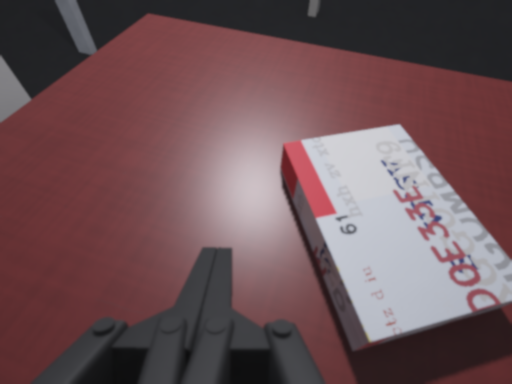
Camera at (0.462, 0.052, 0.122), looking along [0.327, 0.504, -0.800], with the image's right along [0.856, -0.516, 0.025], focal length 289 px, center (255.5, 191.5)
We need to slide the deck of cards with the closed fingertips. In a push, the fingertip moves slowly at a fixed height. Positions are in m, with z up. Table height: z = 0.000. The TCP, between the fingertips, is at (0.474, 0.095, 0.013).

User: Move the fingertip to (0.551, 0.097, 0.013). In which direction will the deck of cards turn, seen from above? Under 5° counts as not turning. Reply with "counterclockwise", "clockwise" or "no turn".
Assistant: clockwise
